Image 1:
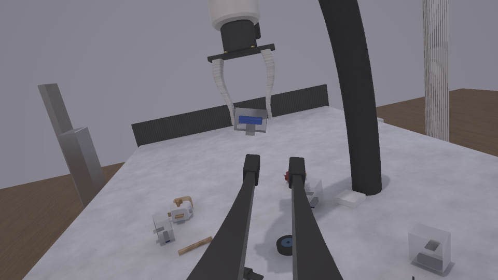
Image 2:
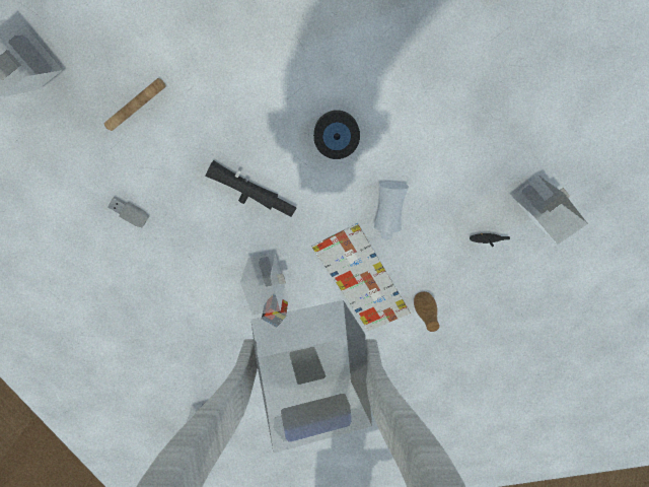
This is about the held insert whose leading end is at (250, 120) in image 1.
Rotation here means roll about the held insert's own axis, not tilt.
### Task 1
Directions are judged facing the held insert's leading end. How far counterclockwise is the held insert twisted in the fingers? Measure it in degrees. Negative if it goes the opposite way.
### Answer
-14
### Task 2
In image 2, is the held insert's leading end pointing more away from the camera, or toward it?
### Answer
away
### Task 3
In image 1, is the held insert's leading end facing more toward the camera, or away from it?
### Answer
toward
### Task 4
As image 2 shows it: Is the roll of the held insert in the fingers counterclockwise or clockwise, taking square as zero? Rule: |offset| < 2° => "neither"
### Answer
counterclockwise
